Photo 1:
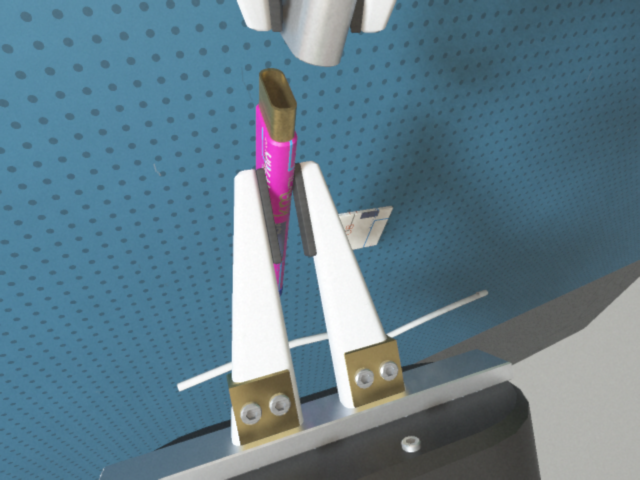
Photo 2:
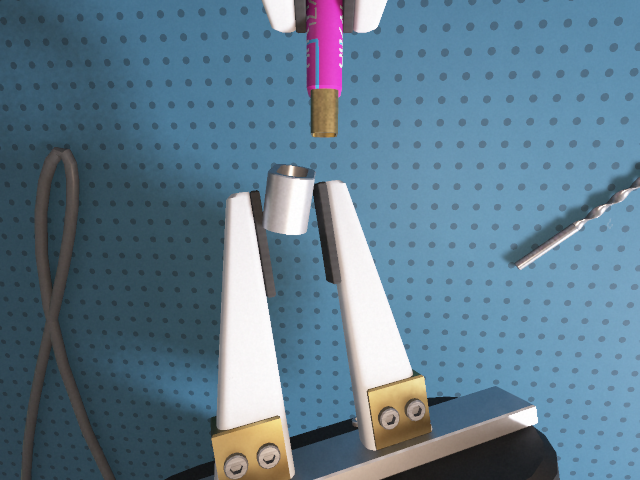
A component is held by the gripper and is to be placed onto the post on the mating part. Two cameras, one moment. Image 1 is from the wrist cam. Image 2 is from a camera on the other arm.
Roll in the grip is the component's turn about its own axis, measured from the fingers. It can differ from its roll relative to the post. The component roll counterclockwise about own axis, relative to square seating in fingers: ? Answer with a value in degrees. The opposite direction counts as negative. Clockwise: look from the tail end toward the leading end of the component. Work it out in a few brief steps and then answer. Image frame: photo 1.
Across its leading end, its midline runs from (284, 42) to (330, 47)
Square in the fingers, that would run from (283, 38) to (331, 50)
So it's rolled about 19° counterclockwise
Answer: 19
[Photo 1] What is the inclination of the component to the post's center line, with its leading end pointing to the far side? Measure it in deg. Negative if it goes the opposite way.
-10
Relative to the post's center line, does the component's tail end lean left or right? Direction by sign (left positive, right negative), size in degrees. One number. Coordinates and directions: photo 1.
-6
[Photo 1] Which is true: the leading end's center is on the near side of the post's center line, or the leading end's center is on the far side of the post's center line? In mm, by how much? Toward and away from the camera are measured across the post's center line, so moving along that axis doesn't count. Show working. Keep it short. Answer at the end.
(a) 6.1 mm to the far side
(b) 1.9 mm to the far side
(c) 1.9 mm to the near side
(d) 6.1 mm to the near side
Photo 1: leading end at (308, 44), post at (277, 88)
Photo 2: leading end at (293, 170), post at (324, 135)
Let g be the gap along the axis, d the offset away from photo 1's camera, and s the offset to the right in photo 1
s ≈ 6.5 mm
In photo 1 it looks 10.4 mm out along the axis: 0.81 g + 0.58 d - 0.02 s = 10.4
In photo 2 it looks 8.9 mm out along the axis: 1.0 g + 0.07 d - 0.02 s = 8.9
Solving: g = 8.6 mm, d = 6.1 mm
Answer: a
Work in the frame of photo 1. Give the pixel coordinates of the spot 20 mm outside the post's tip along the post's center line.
(281, 5)
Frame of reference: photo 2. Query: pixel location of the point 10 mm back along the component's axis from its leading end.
(288, 207)
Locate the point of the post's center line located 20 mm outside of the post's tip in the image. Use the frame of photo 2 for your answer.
(324, 215)
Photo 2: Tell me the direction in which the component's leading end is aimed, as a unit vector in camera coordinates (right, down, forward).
[0.16, -0.94, -0.29]
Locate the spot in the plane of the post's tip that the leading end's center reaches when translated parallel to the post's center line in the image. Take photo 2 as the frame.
(292, 136)
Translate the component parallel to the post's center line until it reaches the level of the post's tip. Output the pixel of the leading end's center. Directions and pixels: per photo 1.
(304, 77)
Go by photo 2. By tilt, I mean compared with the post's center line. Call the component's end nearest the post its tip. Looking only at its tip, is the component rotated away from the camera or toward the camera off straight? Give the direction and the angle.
Toward the camera, 7°
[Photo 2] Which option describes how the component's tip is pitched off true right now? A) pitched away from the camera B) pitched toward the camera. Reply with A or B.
B
